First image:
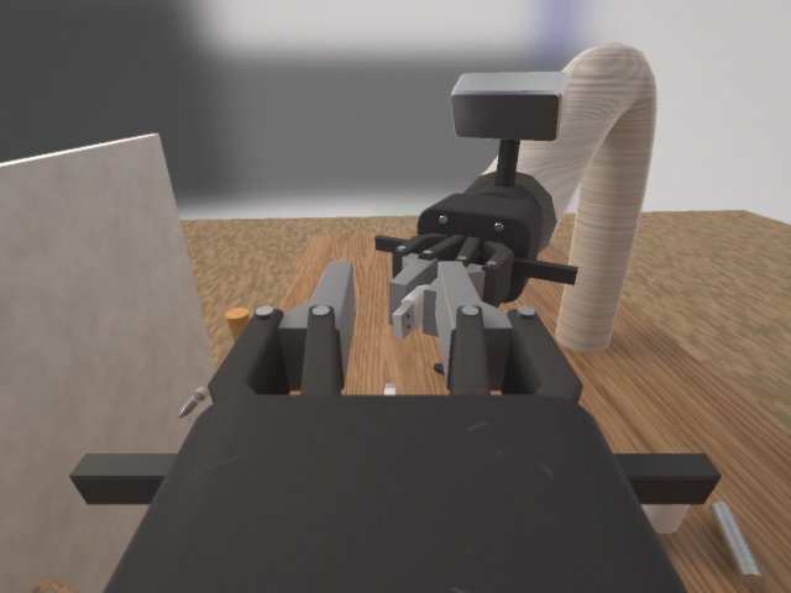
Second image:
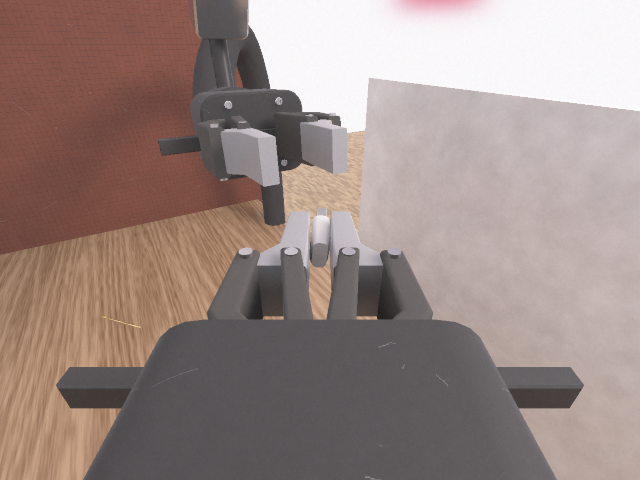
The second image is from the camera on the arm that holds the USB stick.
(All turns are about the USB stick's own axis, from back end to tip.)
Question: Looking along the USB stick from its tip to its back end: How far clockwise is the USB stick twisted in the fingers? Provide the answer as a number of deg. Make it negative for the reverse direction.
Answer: -6

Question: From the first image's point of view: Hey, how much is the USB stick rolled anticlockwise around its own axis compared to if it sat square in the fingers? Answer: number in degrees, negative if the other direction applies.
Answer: 6

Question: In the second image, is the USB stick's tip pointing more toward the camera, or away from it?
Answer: away

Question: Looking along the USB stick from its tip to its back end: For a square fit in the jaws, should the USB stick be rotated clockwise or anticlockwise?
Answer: clockwise

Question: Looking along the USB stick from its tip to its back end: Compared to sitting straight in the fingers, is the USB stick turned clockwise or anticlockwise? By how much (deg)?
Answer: 6° anticlockwise
